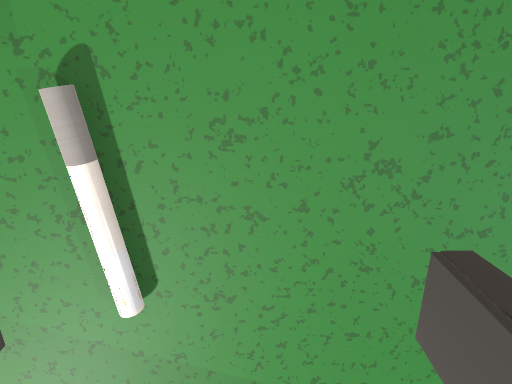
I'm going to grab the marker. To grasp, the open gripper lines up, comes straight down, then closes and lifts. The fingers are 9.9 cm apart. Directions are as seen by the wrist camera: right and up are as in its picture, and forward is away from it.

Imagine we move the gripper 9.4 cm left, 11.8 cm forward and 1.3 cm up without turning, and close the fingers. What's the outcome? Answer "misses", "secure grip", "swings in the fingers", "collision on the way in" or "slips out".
secure grip

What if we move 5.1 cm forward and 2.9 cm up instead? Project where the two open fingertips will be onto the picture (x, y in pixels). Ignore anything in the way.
(97, 184) and (356, 180)
